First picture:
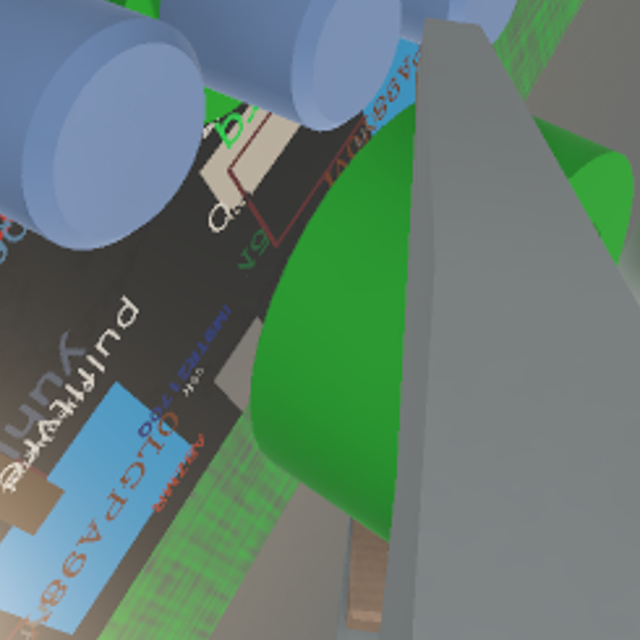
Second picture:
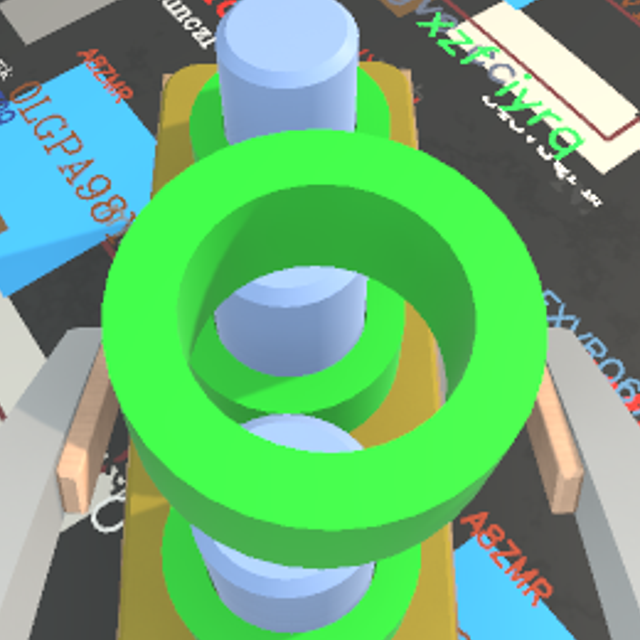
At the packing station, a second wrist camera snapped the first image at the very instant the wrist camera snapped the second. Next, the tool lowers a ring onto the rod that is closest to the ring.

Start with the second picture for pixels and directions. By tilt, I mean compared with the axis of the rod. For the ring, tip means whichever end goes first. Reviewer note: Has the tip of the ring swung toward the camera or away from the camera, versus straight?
The tip has swung 3° away from the camera.

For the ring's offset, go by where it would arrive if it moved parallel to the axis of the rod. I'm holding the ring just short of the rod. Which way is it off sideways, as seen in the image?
Right.

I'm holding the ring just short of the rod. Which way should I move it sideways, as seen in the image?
Left.

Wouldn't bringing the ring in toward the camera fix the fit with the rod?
Yes

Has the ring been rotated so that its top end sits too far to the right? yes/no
yes
